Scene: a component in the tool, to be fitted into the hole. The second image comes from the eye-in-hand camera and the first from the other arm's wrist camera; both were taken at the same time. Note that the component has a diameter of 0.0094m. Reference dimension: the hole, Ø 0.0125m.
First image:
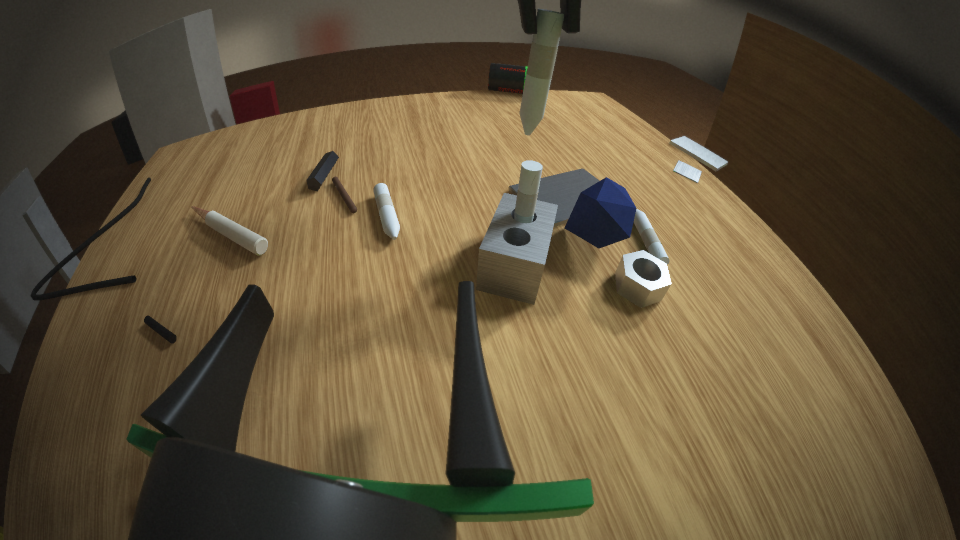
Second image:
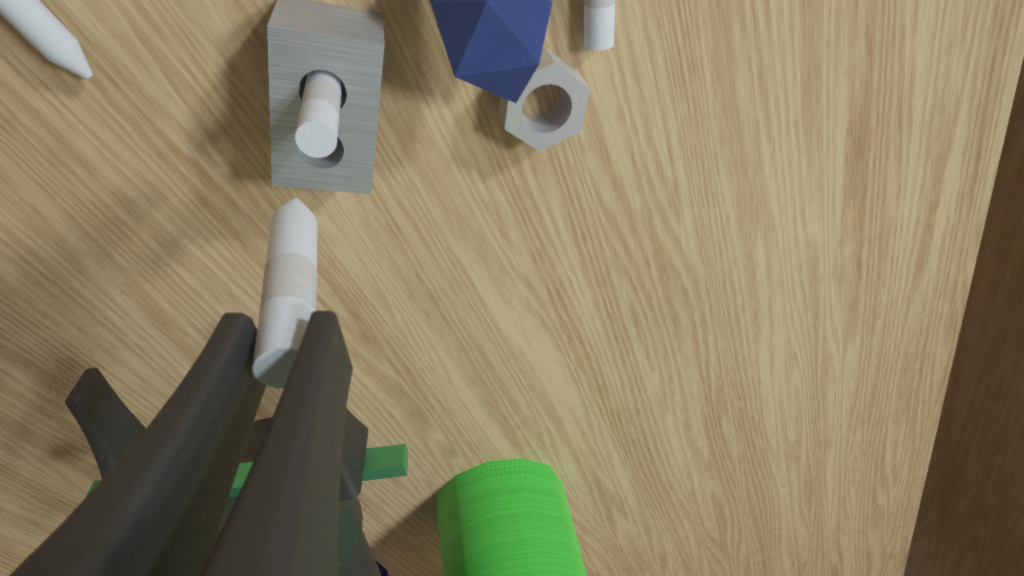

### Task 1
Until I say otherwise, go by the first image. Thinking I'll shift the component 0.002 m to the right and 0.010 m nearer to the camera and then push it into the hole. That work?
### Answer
Not yet. Tilt the component's back end 3.0° to the left, pivoting on its tip. Then make that move, and guide it straight in.
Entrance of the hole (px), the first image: (516, 236)
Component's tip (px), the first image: (527, 134)
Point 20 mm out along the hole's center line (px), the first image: (522, 199)
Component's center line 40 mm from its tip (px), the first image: (546, 37)
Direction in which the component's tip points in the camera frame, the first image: [-0.11, 0.69, 0.72]
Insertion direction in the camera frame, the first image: [-0.06, 0.70, 0.72]
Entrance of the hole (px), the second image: (321, 149)
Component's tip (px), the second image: (295, 202)
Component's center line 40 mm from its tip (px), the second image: (287, 326)
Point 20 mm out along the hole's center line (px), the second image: (316, 185)
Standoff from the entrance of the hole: 0.045 m
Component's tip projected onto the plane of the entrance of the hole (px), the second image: (310, 114)
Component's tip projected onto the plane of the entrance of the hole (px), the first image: (514, 221)
